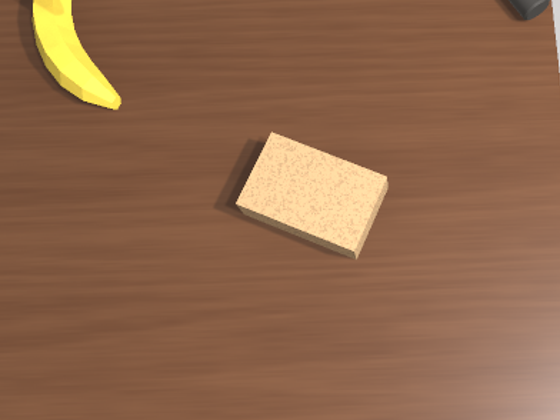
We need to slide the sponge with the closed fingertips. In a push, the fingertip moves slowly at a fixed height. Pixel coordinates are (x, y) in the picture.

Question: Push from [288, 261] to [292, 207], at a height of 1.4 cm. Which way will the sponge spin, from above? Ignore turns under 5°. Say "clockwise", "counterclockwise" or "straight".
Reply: clockwise
